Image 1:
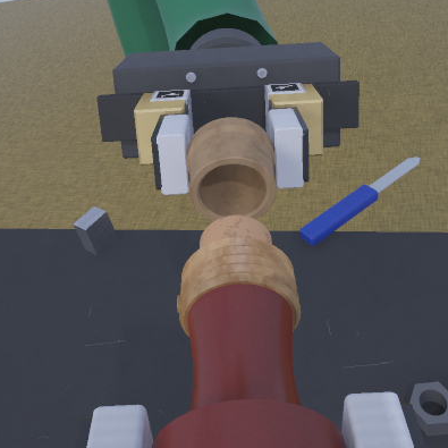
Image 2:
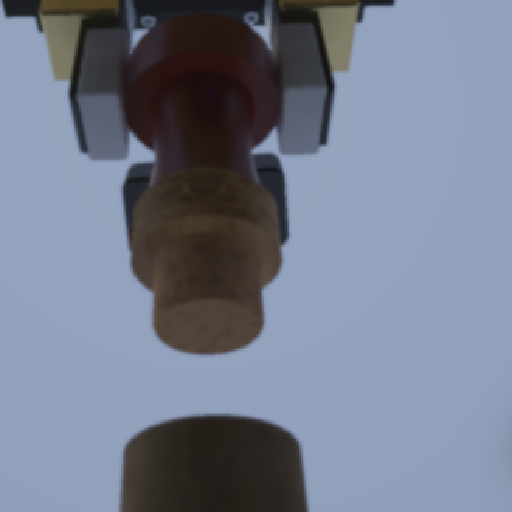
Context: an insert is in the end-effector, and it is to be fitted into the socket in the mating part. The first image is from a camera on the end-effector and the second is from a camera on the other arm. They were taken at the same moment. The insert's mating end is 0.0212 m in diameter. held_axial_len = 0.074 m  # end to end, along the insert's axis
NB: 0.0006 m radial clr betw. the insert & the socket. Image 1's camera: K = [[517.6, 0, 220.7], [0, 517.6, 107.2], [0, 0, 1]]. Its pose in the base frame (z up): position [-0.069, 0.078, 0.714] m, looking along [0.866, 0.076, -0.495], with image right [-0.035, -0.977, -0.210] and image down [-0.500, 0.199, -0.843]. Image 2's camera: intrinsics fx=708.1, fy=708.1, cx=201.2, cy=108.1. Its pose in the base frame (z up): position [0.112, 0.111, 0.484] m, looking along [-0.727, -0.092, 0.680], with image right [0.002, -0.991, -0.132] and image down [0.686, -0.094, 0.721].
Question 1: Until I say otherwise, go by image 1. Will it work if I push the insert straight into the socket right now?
Yes. It's lined up and straight, so slide it straight in.
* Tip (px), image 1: (235, 240)
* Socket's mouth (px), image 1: (232, 193)
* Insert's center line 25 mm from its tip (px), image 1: (239, 311)
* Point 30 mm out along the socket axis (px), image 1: (236, 261)
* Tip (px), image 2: (208, 328)
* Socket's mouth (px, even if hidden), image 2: (212, 451)
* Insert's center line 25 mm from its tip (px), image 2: (205, 221)
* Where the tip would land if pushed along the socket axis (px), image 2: (212, 451)
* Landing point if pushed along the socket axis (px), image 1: (232, 193)
